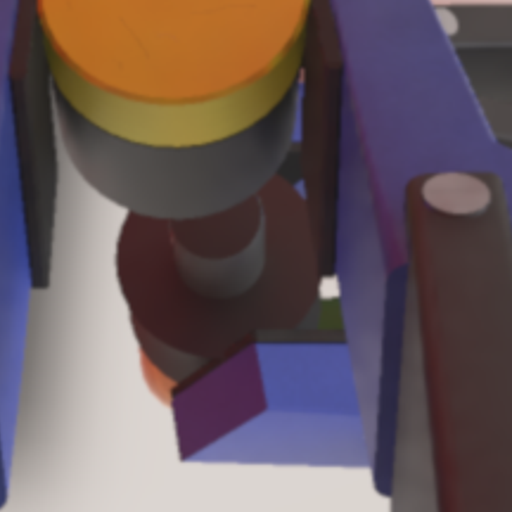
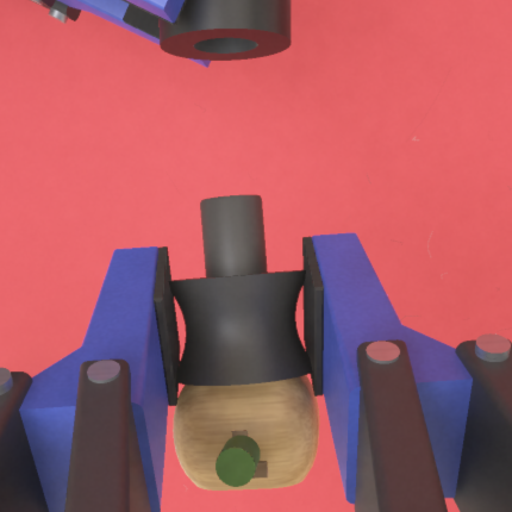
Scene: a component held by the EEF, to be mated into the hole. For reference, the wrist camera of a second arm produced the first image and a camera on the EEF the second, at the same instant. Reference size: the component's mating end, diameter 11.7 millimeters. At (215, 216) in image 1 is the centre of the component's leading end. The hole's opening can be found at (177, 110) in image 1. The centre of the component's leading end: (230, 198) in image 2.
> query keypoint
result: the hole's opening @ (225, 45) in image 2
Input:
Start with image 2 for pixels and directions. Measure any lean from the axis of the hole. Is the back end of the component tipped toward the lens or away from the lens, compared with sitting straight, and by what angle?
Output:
Toward the lens, 3°
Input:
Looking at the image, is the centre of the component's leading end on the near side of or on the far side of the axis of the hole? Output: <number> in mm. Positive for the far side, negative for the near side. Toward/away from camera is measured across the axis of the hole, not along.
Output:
-4
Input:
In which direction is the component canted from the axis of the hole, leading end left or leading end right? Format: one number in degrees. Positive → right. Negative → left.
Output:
-3
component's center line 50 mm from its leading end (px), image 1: (227, 334)
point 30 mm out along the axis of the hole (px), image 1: (181, 228)
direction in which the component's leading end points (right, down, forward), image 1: [-0.06, -0.44, -0.90]
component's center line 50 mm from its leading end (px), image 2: (251, 462)
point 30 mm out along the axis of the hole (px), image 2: (229, 207)
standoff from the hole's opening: 28 mm
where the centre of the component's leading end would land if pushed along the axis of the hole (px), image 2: (227, 40)
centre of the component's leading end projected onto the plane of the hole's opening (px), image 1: (217, 102)
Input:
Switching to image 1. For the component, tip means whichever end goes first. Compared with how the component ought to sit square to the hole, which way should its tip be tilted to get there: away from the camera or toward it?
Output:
Away from the camera
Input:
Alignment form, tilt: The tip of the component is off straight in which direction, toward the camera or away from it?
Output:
The tip is off straight by 4° toward the camera.
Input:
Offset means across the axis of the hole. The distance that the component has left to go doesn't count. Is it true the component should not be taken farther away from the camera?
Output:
Yes
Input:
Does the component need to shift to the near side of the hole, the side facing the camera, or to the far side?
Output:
near
